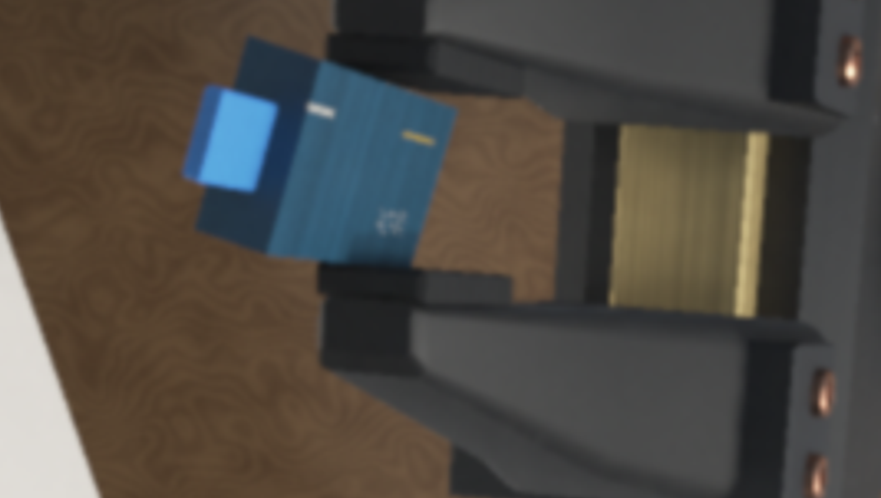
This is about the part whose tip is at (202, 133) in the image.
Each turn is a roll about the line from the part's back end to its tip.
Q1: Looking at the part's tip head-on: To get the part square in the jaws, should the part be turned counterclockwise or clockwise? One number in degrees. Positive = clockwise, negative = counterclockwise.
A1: -14
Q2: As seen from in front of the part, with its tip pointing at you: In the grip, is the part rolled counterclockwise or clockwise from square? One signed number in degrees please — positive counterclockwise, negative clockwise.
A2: -14
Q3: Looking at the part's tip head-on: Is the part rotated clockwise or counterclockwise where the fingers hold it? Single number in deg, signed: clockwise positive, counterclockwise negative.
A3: 14
